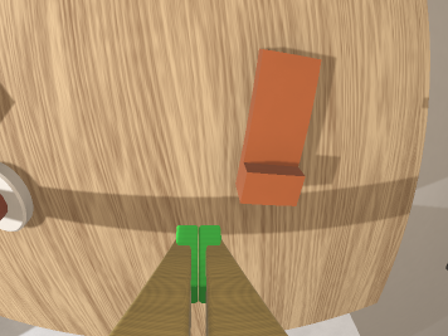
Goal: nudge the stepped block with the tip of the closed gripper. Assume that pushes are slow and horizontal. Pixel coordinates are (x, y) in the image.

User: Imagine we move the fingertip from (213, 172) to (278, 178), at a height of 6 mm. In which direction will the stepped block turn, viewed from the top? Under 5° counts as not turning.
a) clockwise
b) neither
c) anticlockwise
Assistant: c
